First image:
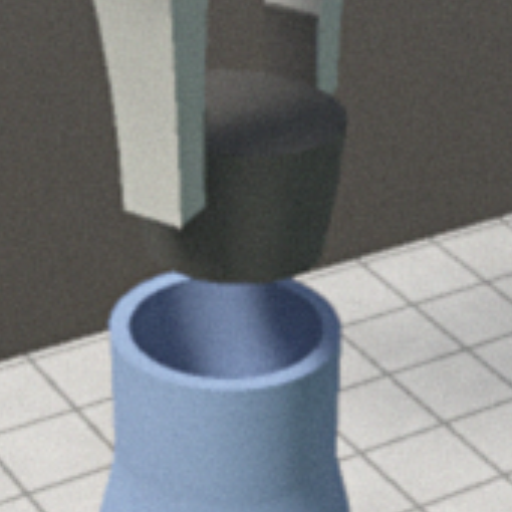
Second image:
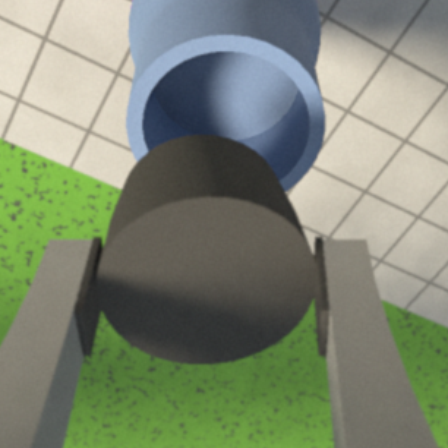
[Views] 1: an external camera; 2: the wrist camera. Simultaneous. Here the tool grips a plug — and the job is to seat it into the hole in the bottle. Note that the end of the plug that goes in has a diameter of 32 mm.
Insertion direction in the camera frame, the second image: [-0.04, -0.62, 0.79]
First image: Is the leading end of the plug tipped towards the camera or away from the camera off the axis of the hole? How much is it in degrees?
4° towards
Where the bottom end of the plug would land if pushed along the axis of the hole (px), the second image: (203, 147)
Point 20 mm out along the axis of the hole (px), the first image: (226, 220)
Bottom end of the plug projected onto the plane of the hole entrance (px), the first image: (234, 344)
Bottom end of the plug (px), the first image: (234, 244)
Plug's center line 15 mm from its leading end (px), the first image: (236, 157)
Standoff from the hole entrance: 19.2 mm
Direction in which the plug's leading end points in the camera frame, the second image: [-0.10, -0.60, 0.79]
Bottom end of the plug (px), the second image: (202, 204)
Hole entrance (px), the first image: (226, 325)
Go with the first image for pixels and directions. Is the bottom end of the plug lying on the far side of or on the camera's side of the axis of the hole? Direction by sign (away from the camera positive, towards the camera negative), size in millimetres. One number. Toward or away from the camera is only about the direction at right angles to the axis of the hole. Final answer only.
-5.9
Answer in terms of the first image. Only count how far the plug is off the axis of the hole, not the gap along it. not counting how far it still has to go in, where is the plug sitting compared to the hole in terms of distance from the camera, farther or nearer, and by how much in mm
nearer, 5.9 mm
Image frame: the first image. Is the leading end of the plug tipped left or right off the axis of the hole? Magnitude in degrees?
1° left
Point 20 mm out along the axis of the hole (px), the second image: (227, 187)
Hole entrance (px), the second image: (226, 129)
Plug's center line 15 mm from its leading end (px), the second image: (206, 257)
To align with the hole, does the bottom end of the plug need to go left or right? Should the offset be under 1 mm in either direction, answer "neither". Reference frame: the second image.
Right
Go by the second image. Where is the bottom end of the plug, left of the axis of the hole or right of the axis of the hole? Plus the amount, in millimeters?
4.4 mm left
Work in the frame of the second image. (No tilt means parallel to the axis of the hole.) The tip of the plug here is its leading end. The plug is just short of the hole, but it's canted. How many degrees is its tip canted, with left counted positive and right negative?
+4°
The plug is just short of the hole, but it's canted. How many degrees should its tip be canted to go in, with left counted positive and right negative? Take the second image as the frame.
-4°
